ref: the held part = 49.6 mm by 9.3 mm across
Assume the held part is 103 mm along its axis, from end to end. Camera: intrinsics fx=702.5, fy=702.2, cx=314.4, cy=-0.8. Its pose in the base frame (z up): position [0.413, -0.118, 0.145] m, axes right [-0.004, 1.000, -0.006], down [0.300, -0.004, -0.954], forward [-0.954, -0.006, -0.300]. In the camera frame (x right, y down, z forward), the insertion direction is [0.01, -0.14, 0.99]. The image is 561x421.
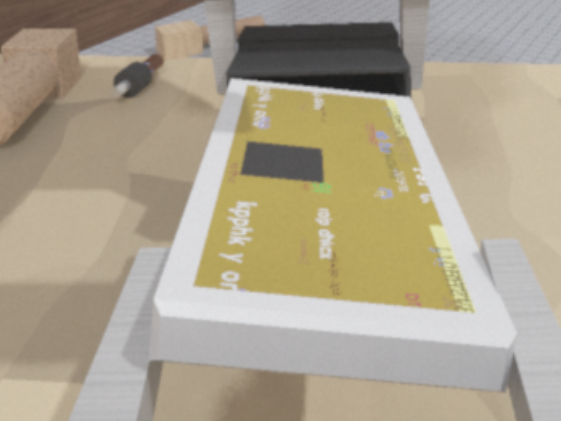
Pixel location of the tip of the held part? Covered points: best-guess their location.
(318, 102)

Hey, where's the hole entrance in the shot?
(319, 92)

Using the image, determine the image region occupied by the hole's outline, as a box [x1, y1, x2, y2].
[232, 73, 405, 111]

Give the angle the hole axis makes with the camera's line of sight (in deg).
16 deg

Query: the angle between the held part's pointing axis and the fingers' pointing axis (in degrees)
19 deg

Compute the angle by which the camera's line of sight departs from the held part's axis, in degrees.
19 deg

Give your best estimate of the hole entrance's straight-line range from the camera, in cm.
20.8 cm

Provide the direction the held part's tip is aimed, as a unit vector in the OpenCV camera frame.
[-0.01, -0.18, 0.98]

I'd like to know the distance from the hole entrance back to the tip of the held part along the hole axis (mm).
10.5 mm

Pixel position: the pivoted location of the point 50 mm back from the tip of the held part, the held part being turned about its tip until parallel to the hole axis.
(319, 171)

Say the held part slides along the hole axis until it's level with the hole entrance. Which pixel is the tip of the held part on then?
(318, 92)

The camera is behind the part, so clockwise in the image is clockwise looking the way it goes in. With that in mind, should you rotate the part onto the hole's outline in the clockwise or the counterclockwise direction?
Rotate it in the counterclockwise direction.

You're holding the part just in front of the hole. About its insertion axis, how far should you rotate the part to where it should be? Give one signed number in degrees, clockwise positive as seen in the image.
-8°

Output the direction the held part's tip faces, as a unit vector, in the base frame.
[-0.99, -0.02, -0.12]

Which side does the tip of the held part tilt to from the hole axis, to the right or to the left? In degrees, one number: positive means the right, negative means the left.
-1

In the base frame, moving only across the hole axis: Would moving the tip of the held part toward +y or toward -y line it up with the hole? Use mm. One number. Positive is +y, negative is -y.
0.0

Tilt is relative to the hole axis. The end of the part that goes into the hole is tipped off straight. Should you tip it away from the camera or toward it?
away

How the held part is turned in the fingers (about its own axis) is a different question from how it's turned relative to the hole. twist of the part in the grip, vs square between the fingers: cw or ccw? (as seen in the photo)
cw

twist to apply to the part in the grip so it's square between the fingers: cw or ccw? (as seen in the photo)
ccw
